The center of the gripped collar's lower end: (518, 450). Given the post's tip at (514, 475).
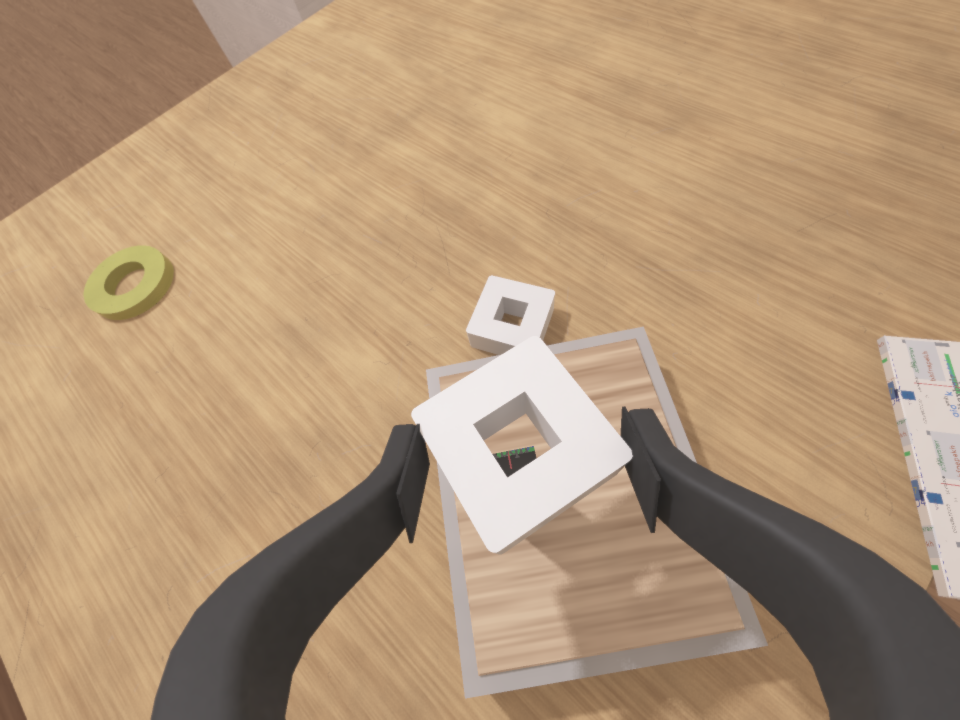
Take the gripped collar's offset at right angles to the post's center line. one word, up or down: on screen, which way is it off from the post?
up

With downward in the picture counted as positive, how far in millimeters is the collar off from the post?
-6.0 mm

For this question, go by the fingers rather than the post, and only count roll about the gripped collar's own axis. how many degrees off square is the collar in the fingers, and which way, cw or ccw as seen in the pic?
30° ccw

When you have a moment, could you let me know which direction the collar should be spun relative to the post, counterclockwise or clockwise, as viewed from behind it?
Clockwise

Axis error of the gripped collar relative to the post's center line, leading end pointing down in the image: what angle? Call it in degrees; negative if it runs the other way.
1
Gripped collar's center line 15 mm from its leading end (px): (517, 438)
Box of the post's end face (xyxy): [485, 445, 545, 506]
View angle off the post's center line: 10°
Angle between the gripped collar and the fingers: 53°

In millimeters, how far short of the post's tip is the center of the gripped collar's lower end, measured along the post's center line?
Unclear when looking along the axis: about 0 to 17 mm. A side view would settle it.
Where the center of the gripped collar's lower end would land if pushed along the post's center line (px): (519, 457)
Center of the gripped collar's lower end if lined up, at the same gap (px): (513, 468)
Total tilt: 1°
